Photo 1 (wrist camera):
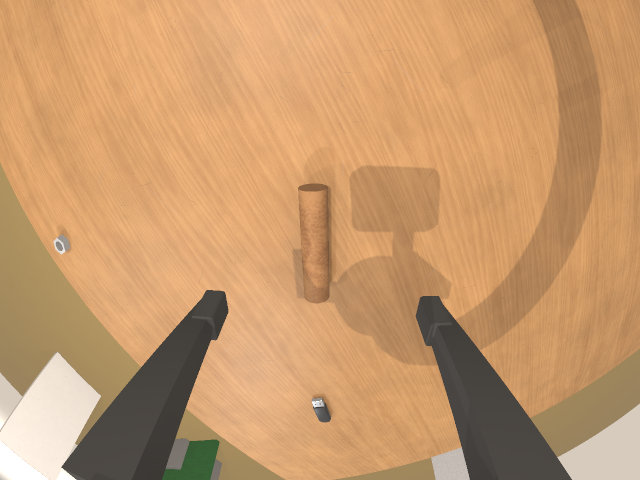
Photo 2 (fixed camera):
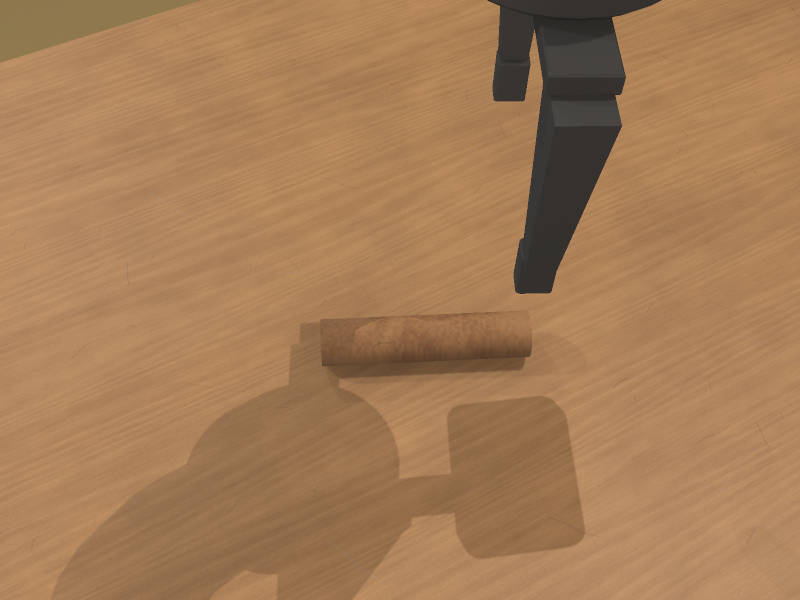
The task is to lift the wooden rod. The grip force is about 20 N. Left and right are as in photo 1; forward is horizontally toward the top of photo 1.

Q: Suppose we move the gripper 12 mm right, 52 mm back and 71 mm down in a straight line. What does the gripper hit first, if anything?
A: Nothing
